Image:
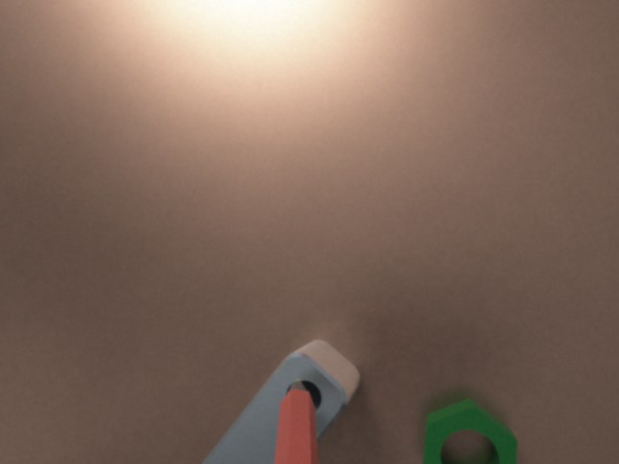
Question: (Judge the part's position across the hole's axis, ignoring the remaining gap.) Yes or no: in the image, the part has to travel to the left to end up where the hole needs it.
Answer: No
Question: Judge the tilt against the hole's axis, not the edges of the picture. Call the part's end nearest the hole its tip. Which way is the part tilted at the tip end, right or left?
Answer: Left
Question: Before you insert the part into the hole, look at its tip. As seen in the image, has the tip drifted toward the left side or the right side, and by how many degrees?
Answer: The left side, 12 degrees
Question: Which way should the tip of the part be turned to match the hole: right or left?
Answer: Right
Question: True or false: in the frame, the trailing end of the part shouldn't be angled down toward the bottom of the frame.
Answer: True
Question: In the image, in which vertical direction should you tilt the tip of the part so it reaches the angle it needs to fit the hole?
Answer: Down
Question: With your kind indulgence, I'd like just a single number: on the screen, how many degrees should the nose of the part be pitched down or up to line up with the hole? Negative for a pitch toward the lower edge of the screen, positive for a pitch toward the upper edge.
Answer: -9°
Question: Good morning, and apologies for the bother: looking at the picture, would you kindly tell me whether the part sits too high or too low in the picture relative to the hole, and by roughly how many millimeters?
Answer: Too high, by 6.6 mm
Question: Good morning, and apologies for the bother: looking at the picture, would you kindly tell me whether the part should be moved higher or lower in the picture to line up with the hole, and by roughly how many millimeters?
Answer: Lower, by 6.6 mm
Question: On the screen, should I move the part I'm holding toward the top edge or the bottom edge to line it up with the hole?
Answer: bottom
